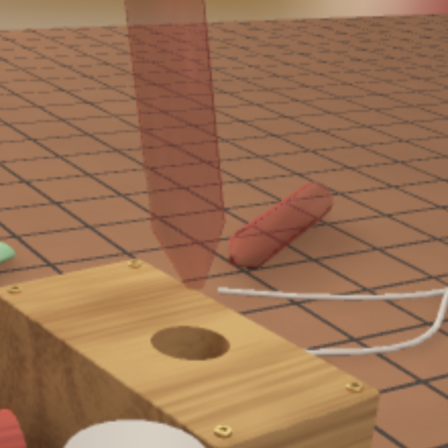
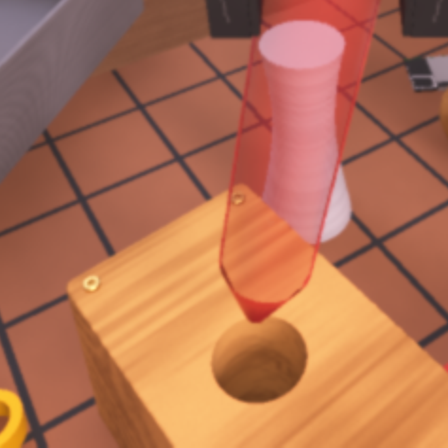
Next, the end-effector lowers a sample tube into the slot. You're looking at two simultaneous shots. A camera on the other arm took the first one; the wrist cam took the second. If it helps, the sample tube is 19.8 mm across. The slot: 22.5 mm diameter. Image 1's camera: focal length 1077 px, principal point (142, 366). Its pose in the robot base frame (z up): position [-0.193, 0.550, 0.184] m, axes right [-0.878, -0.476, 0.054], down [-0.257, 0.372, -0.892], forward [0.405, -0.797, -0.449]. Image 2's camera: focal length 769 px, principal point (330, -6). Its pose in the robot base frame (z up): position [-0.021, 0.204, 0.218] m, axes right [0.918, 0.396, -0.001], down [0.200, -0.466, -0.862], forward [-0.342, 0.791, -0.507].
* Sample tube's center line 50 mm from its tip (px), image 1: (175, 104)
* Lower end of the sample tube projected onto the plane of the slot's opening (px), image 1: (190, 341)
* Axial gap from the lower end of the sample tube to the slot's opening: 17 mm
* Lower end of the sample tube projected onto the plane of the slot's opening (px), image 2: (259, 360)
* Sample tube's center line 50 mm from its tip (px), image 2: (289, 148)
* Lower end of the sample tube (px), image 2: (255, 313)
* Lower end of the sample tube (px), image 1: (195, 287)
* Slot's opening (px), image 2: (259, 357)
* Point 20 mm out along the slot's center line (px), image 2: (255, 300)
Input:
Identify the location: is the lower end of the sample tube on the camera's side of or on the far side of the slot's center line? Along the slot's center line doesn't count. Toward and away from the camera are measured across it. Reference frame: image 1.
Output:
Far side
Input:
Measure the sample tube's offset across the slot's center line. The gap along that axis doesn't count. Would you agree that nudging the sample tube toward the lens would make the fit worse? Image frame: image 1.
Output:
No
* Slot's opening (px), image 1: (190, 342)
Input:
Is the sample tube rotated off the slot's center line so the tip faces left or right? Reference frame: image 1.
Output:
Right
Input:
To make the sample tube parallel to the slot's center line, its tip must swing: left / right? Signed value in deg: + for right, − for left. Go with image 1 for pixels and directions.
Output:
-10
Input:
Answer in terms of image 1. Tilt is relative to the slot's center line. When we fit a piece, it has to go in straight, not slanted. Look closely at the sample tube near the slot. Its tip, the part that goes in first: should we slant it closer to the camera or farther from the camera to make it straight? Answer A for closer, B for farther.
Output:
B
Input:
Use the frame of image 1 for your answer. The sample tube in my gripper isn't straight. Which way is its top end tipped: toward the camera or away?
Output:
Away from the camera.
